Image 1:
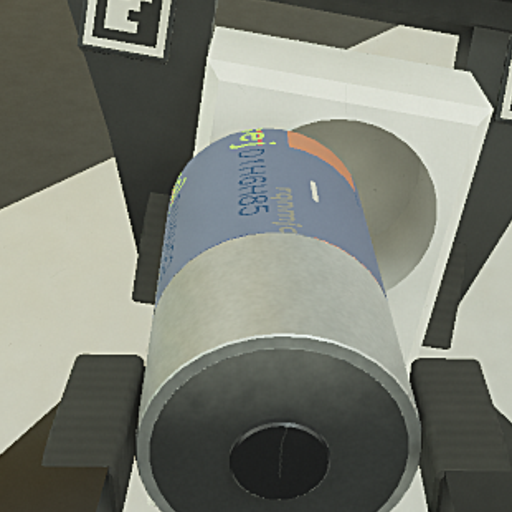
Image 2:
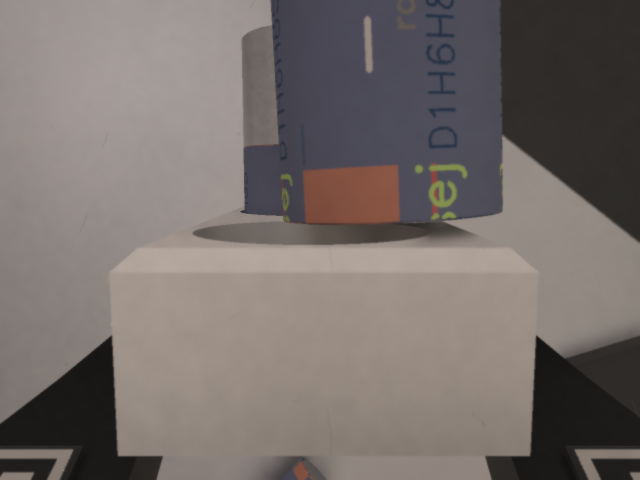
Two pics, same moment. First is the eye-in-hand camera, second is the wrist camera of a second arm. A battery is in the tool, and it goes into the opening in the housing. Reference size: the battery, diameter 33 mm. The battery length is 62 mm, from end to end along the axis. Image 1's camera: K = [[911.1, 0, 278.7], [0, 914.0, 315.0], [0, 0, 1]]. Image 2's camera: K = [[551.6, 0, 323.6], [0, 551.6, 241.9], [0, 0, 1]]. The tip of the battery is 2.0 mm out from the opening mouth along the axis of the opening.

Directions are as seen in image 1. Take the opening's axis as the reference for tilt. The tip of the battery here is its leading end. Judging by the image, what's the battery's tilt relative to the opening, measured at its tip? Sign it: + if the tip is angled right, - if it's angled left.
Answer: -3°
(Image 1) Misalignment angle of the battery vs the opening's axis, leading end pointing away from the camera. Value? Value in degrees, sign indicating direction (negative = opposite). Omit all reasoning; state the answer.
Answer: -1
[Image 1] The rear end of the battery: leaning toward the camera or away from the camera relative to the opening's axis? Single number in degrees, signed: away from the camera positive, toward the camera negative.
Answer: 1
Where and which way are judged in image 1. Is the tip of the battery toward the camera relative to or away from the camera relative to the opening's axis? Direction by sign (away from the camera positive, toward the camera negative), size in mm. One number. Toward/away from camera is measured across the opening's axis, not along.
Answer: -1
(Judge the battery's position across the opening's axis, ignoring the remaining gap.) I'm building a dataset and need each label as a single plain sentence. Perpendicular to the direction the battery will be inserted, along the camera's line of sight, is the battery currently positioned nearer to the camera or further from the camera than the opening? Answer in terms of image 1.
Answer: It is positioned nearer to the camera.
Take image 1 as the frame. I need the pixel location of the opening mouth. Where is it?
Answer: [335, 217]
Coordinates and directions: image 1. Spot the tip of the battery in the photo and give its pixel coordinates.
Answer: [265, 219]
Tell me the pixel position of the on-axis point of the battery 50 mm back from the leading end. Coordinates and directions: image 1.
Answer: [276, 397]
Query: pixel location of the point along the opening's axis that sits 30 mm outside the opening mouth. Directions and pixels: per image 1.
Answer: [345, 304]
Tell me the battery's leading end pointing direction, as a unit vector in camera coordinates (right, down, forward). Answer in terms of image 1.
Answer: [-0.04, -0.53, 0.85]
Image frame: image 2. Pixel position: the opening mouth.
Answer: [311, 230]
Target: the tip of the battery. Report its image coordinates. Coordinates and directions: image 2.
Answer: [390, 216]
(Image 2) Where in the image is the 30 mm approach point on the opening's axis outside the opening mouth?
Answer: [310, 23]
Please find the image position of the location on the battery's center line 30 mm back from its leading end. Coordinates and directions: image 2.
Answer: [383, 13]
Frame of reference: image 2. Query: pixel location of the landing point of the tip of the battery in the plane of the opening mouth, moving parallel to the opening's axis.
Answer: [390, 229]
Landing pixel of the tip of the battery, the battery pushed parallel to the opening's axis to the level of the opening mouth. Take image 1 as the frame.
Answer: [265, 214]
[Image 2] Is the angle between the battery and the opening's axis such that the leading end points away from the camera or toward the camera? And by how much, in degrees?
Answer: Toward, 1°
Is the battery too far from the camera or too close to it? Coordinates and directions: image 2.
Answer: Too far from the camera, by 2 mm.
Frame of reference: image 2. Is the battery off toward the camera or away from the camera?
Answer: away from the camera
